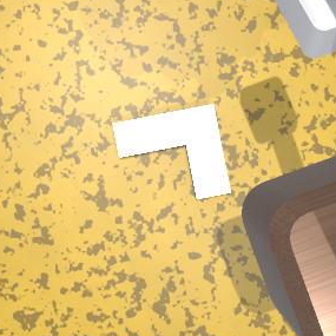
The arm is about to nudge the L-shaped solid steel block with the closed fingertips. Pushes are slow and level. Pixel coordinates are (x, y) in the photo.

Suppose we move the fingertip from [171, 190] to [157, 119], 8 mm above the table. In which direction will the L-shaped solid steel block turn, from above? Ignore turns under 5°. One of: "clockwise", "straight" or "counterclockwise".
clockwise
